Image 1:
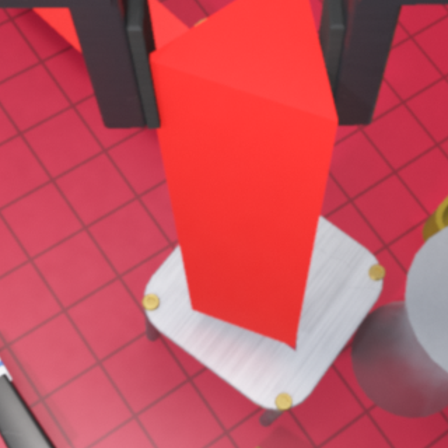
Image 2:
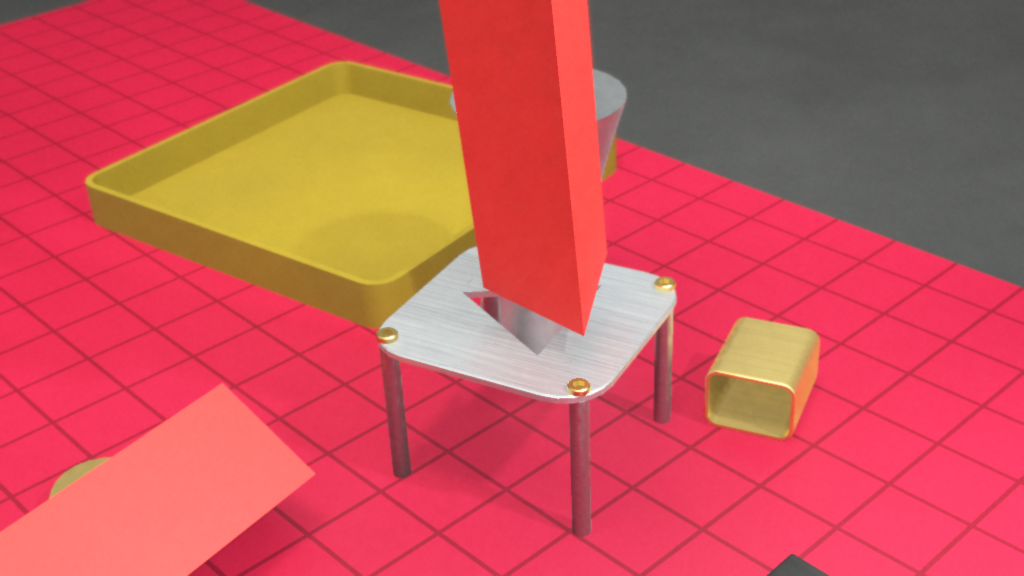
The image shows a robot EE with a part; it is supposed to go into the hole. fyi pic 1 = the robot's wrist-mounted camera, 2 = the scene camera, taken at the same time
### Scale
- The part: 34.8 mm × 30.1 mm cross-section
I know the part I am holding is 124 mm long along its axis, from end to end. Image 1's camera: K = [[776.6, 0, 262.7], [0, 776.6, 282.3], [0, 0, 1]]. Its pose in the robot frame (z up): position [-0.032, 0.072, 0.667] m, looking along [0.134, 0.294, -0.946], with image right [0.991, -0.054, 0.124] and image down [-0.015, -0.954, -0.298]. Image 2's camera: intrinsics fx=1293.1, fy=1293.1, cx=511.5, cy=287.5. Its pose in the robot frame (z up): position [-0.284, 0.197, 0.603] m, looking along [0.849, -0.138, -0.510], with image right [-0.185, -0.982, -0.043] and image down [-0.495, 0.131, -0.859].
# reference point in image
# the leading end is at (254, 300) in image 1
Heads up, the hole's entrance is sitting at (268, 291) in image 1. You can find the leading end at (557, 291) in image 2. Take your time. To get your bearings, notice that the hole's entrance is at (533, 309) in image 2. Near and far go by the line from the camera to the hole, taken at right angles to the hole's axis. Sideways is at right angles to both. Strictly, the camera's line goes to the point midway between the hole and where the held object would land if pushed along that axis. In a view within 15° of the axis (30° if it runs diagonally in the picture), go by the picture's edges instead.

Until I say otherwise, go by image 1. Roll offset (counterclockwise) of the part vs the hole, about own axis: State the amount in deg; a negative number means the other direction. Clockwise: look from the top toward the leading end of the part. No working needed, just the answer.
15

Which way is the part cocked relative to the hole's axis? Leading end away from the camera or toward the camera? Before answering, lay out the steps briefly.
Leading end at (254, 300)
50 mm back along its center line: (255, 232)
If it were straight, that would be at (275, 247)
The difference has a component of 6.3 px away from the camera
At about 3.59 px/mm, that's 6.3 / 3.59 = 1.8 mm
Its top leans asin(1.8 / 50) = 2° that way, so its leading end points toward the camera
Answer: Toward

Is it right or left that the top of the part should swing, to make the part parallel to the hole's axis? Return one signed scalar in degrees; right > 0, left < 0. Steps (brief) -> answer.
Leading end at (254, 300)
50 mm back along its center line: (255, 232)
If it were straight, that would be at (275, 247)
The difference has a component of 24.4 px left
At about 3.86 px/mm, that's 24.4 / 3.86 = 6.3 mm
Its top leans asin(6.3 / 50) = 7° that way, so its leading end points right
Answer: 7

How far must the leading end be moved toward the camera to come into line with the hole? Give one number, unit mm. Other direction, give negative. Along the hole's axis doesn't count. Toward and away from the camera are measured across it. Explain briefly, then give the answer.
Image 1: leading end at (254, 300), hole at (268, 291)
Image 2: leading end at (557, 291), hole at (533, 309)
Let g be the gap along the axis, d the offset away from image 1's camera, and s the offset to the right in image 1
s ≈ -3.2 mm
In image 1 it looks -4.5 mm out along the axis: 0.32 g + 0.95 d + 0.02 s = -4.5
In image 2 it looks 4.5 mm out along the axis: 0.85 g + 0.14 d + 0.51 s = 4.5
Solving: g = 8.5 mm, d = -7.5 mm
Answer: -7.5
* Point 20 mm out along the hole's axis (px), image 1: (277, 272)
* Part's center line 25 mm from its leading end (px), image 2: (549, 211)
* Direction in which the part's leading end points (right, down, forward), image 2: [0.11, 0.79, 0.60]
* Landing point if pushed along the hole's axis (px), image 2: (558, 318)
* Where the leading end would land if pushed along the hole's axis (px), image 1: (251, 307)
